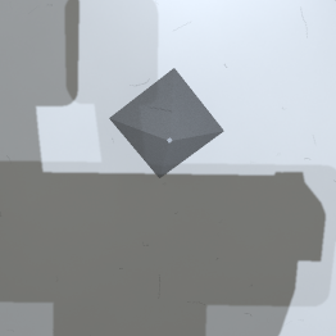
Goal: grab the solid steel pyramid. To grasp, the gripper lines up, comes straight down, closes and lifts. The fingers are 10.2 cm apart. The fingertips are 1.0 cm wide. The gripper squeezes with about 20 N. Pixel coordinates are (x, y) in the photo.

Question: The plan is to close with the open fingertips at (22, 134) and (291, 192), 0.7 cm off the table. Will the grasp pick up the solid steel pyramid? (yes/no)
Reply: no
